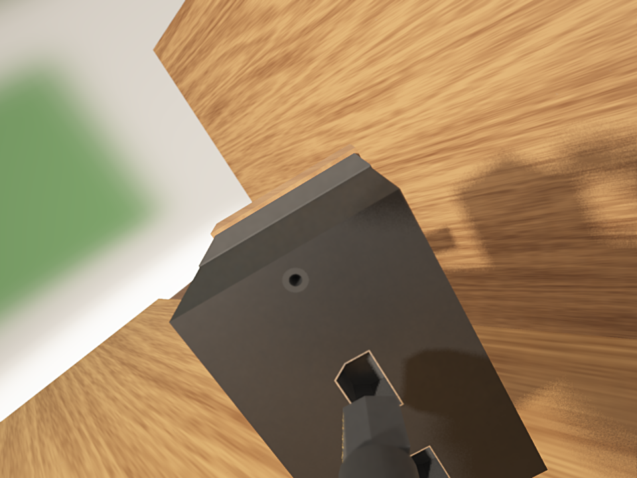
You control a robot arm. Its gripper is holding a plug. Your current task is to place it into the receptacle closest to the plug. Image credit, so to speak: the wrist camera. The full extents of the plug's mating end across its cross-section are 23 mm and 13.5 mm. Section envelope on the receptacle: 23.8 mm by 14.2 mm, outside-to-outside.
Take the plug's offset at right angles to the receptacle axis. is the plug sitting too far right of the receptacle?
no
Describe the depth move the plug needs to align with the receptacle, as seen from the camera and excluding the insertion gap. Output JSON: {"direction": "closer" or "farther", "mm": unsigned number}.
{"direction": "farther", "mm": 8.7}
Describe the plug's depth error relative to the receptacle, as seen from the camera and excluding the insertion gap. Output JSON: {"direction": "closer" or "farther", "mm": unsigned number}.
{"direction": "closer", "mm": 8.7}
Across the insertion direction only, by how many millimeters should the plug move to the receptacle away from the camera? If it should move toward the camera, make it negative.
+8.7 mm
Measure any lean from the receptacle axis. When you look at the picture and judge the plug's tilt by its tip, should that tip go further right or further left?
The tip should go further left.
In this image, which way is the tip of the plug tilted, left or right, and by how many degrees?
Right, 4.1 degrees
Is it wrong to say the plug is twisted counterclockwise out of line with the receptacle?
Yes
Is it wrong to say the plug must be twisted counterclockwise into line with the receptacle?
No
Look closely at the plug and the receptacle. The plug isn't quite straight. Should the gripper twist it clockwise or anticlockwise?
anticlockwise
